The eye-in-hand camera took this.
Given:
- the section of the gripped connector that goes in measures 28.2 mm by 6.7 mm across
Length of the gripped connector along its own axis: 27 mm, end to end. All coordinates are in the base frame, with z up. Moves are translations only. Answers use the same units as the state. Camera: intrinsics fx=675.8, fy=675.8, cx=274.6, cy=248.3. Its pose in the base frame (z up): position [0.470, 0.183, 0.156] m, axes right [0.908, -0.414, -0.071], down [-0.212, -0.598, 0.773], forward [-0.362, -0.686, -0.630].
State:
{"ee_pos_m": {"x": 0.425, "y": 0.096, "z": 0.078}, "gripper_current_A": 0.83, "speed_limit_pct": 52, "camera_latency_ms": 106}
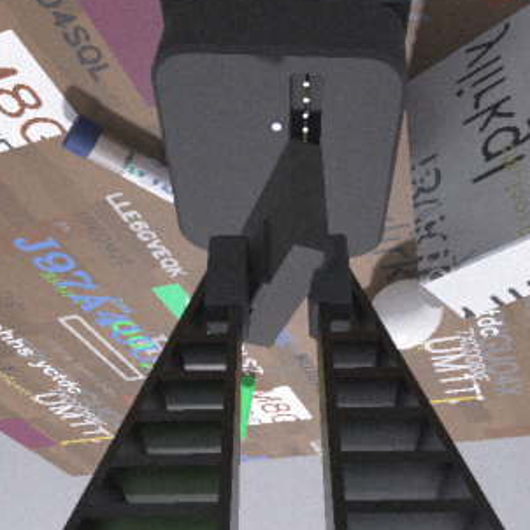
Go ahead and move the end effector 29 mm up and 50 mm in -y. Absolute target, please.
{"x": 0.425, "y": 0.046, "z": 0.107}

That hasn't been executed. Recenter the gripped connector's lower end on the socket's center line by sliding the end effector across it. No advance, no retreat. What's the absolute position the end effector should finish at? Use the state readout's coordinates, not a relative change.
{"x": 0.427, "y": 0.090, "z": 0.078}
